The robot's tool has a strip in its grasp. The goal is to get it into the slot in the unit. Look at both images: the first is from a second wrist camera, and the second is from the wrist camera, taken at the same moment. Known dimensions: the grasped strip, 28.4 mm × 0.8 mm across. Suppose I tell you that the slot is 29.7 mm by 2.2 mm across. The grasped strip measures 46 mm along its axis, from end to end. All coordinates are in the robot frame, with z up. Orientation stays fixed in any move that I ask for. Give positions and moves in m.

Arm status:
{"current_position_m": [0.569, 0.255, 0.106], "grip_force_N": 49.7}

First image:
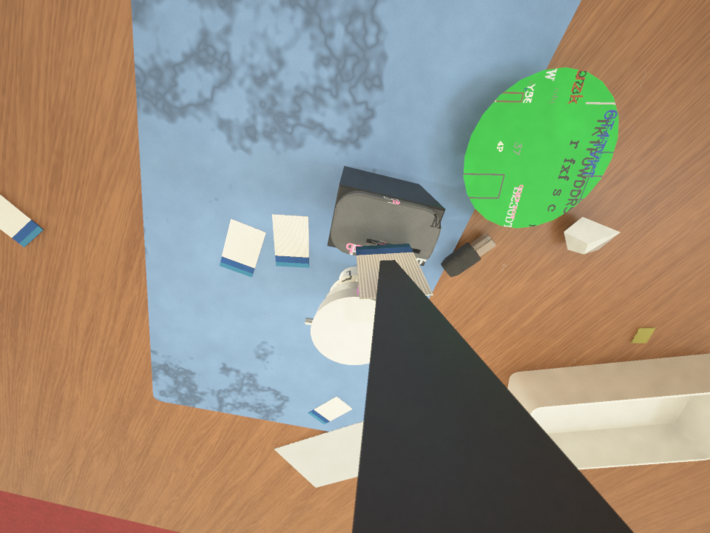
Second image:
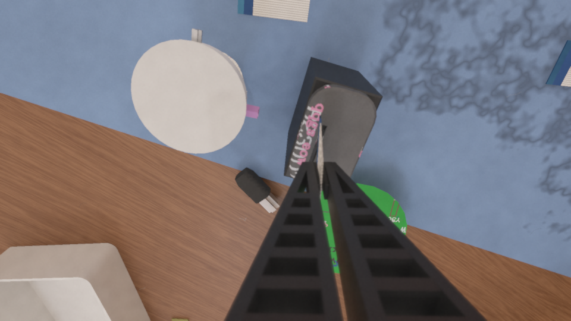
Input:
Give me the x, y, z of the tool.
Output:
[0.569, 0.255, 0.106]
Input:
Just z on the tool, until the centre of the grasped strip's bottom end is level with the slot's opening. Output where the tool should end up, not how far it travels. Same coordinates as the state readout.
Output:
[0.569, 0.255, 0.104]
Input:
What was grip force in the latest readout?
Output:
49.7 N
